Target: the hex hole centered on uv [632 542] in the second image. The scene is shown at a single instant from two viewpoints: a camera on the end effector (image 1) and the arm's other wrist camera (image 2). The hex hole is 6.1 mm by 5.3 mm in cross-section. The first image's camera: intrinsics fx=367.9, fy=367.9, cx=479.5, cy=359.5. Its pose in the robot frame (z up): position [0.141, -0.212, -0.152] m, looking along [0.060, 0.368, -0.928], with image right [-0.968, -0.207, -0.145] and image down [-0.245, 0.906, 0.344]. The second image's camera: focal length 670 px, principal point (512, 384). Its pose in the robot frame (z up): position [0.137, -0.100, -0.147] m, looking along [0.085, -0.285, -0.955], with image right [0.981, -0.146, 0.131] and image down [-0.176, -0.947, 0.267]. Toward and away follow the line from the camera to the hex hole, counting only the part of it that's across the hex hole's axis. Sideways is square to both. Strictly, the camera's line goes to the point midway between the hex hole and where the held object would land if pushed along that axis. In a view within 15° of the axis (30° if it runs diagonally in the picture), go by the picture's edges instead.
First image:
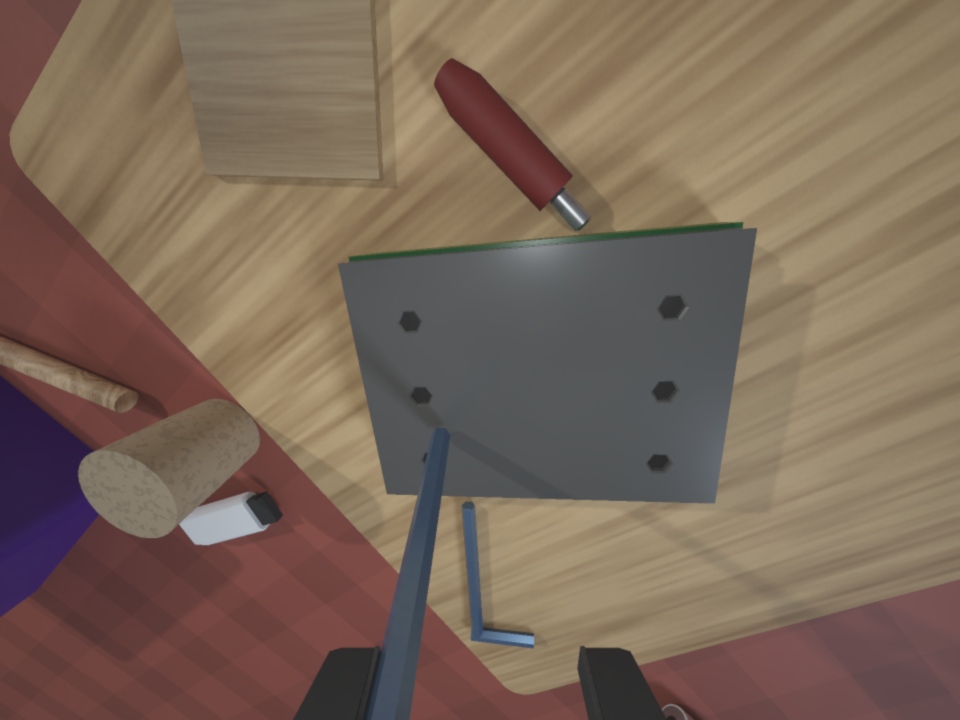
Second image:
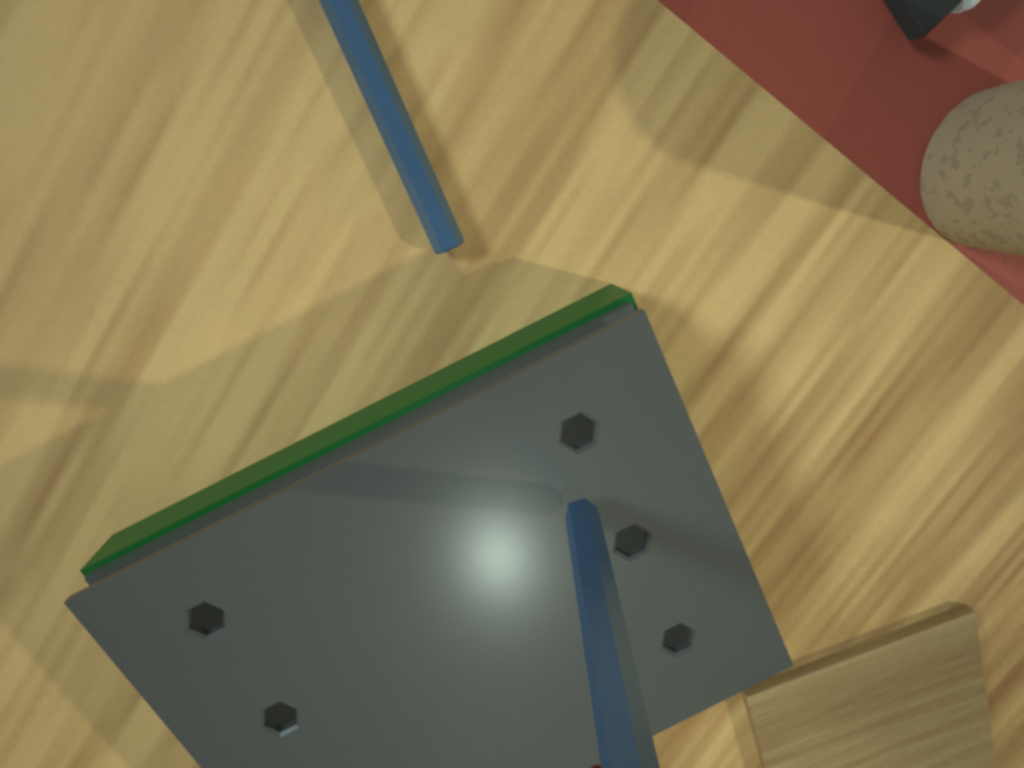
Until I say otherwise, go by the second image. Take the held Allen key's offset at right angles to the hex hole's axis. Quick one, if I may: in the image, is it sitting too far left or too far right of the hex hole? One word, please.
left

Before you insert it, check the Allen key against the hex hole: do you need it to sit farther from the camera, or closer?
Farther

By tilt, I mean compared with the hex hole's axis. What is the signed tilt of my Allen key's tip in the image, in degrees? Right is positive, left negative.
8°

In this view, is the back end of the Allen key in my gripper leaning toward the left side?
Yes

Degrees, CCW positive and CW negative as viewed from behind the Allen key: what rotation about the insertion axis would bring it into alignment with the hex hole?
5°

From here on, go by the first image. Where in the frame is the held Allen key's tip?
(441, 434)

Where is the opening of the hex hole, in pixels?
(420, 396)

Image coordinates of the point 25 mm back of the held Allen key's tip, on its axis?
(430, 493)

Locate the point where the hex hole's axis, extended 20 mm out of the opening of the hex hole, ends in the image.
(396, 433)

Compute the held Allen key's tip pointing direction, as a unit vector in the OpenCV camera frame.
[0.00, -0.33, 0.94]

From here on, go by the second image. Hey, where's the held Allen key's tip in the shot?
(581, 511)

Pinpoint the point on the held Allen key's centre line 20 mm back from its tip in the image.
(596, 591)

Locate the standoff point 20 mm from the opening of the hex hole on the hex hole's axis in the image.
(676, 614)

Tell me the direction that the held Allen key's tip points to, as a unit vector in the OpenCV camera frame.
[0.00, -0.33, 0.94]

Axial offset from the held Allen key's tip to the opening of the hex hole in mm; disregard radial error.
2.7 mm

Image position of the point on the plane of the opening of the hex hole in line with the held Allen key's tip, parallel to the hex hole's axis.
(577, 504)

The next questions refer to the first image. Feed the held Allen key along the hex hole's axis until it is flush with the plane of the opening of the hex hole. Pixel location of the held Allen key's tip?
(443, 429)

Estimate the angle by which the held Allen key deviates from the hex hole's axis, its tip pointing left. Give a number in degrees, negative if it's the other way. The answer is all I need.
+7
